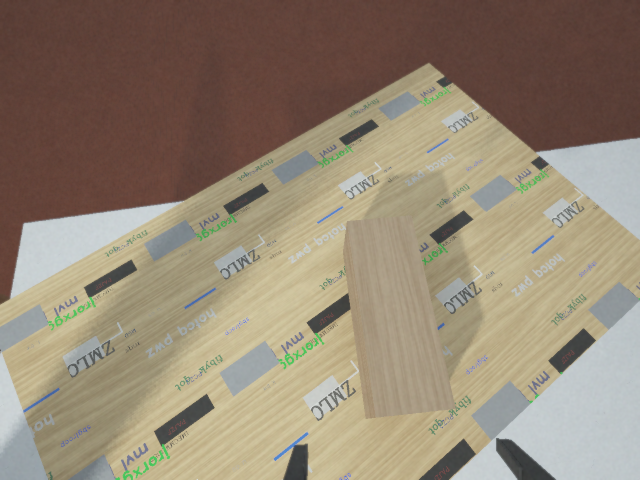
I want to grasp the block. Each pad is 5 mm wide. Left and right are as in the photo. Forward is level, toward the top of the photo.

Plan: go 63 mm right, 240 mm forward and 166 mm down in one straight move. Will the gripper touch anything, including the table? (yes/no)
no
